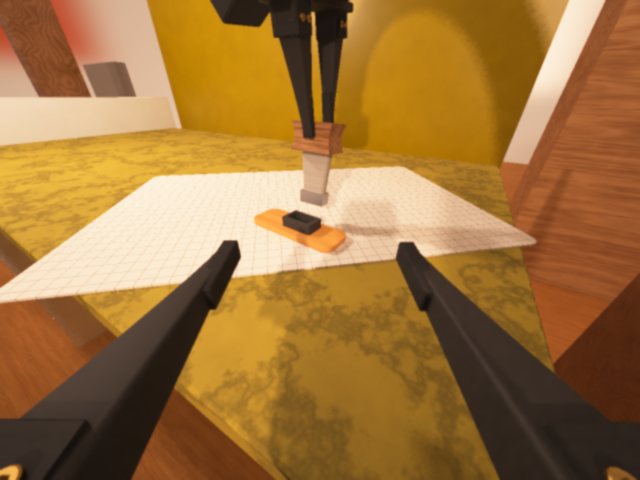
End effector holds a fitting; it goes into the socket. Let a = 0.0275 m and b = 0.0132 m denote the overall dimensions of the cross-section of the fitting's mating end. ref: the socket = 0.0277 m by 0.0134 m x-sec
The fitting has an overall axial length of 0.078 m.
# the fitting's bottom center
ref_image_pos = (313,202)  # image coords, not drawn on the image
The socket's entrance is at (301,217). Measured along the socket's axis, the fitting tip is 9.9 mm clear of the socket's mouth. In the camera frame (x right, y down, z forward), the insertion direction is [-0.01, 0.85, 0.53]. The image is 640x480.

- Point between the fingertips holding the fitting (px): (319,132)
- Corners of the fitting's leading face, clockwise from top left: (300,201), (306,199), (327,204), (321,206)
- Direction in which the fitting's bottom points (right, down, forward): [-0.08, 0.89, 0.44]
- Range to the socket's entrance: 24.5 cm
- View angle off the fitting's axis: 73 degrees
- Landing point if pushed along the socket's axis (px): (313,211)
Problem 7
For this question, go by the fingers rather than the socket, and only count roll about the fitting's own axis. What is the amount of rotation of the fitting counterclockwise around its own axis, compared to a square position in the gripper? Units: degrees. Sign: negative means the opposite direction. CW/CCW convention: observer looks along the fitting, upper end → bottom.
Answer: 0
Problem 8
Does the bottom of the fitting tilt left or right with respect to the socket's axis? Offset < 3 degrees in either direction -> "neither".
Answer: Left
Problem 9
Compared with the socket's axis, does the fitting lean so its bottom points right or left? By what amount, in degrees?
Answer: Left, 4 degrees
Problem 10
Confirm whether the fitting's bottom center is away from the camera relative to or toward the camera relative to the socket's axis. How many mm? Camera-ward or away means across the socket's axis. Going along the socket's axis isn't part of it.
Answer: Hard to tell from this view: probably between 7.0 mm away and 17.0 mm away. A closer look or another angle would help.
